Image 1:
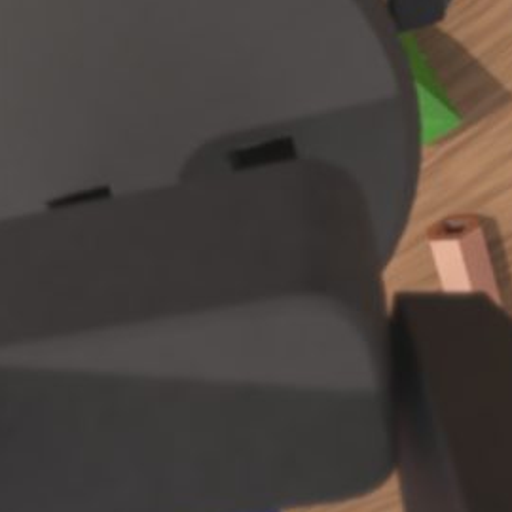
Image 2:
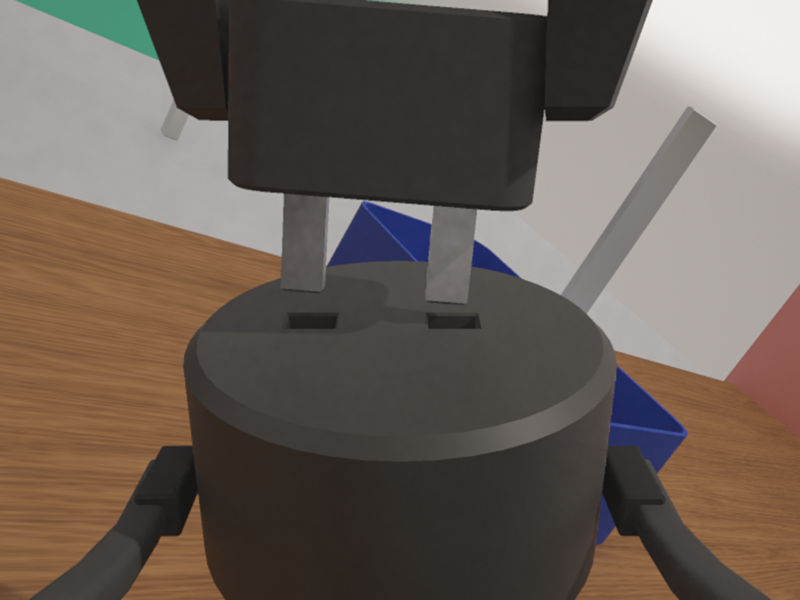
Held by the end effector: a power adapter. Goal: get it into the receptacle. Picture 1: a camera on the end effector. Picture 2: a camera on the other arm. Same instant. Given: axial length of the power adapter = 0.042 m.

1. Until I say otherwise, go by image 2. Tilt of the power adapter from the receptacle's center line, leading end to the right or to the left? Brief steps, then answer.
Leading end at [374, 295]
30 mm back along its center line: [388, 94]
If it were straight, that would be at [371, 95]
The difference has a component of 17.0 px to the right
At about 7.11 px/mm, that's 17.0 / 7.11 = 2.4 mm
Its rear end leans asin(2.4 / 30) = 5° that way, so its leading end points to the left
=> left
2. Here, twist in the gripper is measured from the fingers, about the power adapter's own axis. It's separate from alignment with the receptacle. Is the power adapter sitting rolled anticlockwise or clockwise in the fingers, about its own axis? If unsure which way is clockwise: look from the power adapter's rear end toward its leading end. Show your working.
Across its leading end, its midline runs from [282, 287] to [466, 302]
Square in the fingers, that would run from [289, 280] to [463, 310]
So it's rolled about 16° anticlockwise
=> anticlockwise
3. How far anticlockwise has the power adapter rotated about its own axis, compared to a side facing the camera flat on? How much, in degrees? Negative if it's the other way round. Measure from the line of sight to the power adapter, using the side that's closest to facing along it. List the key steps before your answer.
Across its leading end, its midline runs from [282, 287] to [466, 302]
Square to the camera, that would run from [282, 288] to [465, 301]
So it's rolled about 2° clockwise
=> -2
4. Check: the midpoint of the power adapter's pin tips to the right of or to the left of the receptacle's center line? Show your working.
Leading end at [374, 295], receptacle at [381, 320]
Gap along the axis ≈ 4.3 mm
Pushed straight in, it lands at [374, 320]
Its miss has a component of 7.3 px to the left
Scale that way ≈ 6.42 px/mm
Offset = 7.3 / 6.42 = 1.1 mm
=> left
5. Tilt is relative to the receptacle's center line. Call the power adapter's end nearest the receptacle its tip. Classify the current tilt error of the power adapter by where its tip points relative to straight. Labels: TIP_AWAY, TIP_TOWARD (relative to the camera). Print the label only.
TIP_TOWARD
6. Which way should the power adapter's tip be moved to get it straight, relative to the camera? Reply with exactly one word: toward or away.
away
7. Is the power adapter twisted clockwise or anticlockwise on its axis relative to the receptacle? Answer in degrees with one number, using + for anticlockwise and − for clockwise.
-2
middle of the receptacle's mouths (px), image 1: [173, 190]
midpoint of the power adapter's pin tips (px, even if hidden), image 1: [182, 203]
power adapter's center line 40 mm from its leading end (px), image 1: [148, 424]
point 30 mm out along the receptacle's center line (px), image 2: [380, 126]
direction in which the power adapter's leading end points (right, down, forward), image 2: [-0.08, 0.95, 0.31]
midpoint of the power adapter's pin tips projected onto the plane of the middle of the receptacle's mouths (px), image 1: [183, 188]
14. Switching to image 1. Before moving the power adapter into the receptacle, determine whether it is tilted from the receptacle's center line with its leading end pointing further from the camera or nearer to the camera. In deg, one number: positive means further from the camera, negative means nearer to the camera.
-6
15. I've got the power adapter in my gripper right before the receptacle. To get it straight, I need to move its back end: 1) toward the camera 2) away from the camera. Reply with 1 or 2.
1
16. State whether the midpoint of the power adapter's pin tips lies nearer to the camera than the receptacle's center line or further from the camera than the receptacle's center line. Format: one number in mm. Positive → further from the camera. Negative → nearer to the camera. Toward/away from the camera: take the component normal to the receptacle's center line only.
-0.3
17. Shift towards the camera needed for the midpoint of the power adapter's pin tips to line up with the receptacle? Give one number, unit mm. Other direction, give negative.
-0.3
